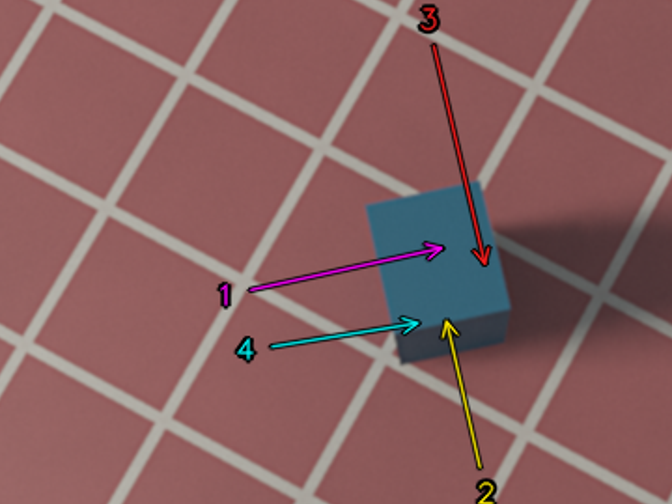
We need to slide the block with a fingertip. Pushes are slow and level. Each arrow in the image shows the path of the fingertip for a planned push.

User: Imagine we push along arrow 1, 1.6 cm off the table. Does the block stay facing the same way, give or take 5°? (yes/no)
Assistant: no
